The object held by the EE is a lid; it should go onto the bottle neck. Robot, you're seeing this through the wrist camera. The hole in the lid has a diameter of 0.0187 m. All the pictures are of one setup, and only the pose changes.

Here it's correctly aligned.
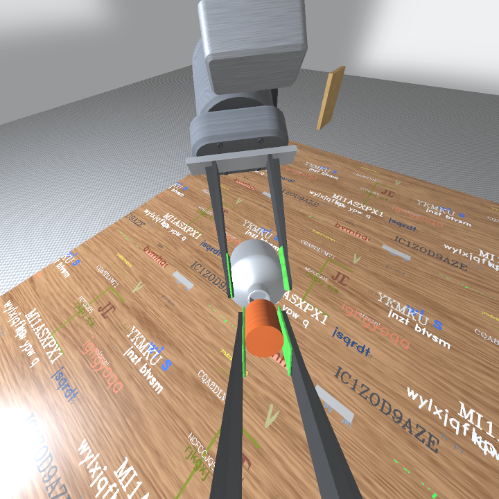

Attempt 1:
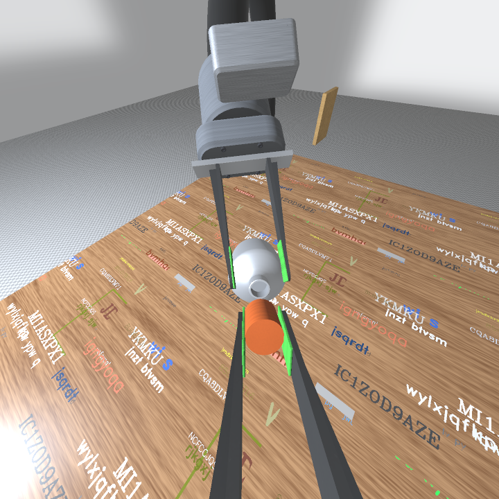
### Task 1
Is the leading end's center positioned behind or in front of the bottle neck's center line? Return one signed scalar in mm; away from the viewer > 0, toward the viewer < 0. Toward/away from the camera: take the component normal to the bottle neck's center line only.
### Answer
+5.2

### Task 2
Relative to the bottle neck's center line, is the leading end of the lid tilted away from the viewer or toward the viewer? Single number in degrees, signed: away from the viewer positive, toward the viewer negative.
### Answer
+4

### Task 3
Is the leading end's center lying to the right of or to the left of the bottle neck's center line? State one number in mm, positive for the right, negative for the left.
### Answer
-2.4

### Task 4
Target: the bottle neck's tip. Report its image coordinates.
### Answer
[259, 289]
